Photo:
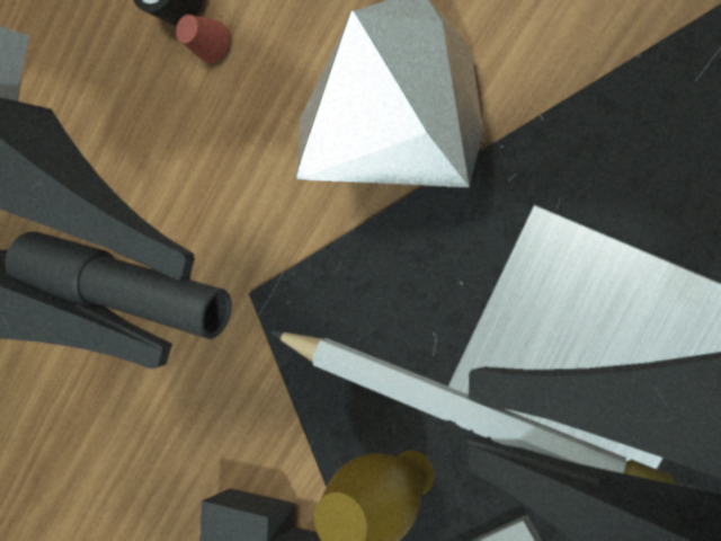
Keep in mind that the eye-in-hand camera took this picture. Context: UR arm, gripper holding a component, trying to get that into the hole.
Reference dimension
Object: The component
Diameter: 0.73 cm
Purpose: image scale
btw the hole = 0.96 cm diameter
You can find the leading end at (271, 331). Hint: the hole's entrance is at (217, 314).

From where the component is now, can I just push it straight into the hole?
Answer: Not yet. Swing the component's rear end 4.9° up in the image, pivoting on its leading end. Shift the component 4.6 mm toward the camera. Then guide it straight in.

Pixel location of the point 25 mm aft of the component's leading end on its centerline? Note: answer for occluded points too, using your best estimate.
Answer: (360, 368)

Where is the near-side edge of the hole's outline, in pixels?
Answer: (206, 311)

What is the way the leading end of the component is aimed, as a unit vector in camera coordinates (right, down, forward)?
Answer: [-0.88, -0.31, 0.36]

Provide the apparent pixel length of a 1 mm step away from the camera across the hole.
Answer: 2.2

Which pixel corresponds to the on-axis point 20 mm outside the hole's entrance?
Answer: (286, 334)

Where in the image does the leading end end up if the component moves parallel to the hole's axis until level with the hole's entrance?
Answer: (226, 318)

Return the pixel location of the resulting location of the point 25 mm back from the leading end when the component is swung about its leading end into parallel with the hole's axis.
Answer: (362, 359)
